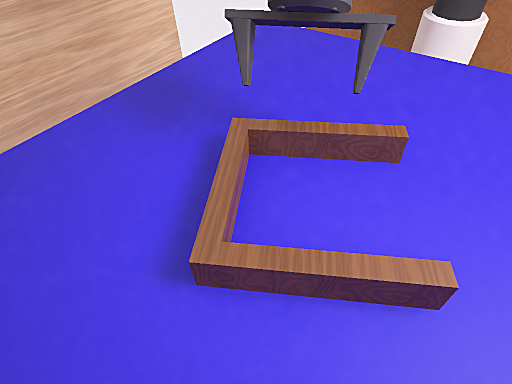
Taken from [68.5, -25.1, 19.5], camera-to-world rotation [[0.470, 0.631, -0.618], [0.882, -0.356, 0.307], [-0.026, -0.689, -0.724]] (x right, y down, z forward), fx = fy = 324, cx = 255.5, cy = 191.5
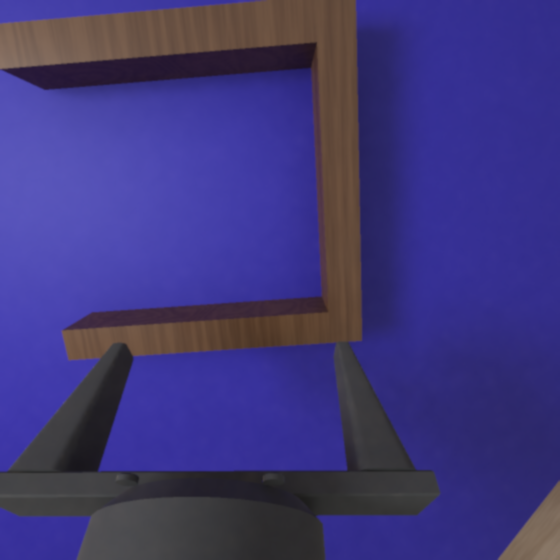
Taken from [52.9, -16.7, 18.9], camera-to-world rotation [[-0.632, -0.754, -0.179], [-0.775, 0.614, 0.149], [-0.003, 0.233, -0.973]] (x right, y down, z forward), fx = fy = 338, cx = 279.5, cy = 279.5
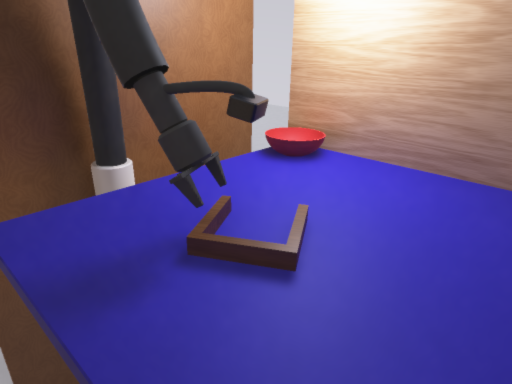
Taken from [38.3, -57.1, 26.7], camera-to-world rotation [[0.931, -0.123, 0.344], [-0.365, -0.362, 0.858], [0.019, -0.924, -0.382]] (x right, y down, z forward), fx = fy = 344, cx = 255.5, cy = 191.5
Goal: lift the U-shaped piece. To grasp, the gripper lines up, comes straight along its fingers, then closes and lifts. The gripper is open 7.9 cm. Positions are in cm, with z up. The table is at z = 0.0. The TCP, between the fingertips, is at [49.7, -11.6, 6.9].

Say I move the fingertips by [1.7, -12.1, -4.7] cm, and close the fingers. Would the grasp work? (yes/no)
no

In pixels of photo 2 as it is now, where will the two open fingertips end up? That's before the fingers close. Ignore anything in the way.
[334, 125] and [507, 123]

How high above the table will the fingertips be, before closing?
2.1 cm

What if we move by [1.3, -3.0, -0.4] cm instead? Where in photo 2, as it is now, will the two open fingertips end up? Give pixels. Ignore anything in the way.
[166, 276] and [376, 275]
